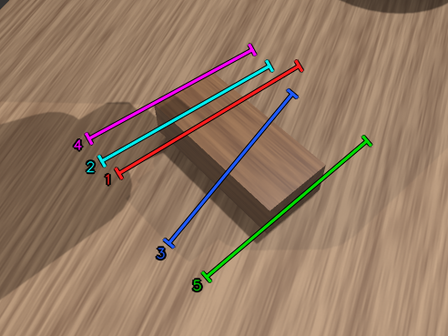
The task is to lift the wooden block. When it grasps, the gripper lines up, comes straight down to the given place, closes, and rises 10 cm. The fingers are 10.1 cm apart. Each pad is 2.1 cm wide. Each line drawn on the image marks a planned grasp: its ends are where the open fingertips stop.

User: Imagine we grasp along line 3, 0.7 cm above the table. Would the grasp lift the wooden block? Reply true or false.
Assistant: true
